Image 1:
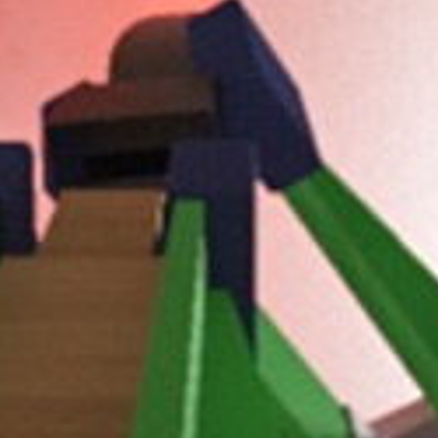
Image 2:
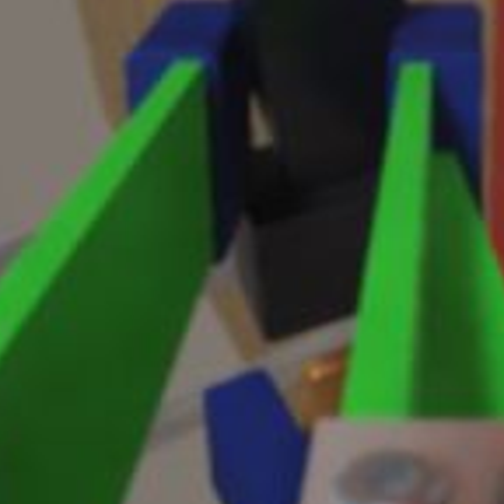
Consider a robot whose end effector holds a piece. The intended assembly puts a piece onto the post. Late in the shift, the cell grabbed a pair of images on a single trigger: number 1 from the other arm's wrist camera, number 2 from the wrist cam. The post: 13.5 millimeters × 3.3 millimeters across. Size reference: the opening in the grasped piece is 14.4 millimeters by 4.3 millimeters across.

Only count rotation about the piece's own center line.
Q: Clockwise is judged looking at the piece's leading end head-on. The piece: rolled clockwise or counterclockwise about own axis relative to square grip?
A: Clockwise

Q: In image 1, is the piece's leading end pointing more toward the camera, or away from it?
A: Toward

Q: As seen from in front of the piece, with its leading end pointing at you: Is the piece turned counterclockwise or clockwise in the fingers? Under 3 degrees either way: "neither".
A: Clockwise
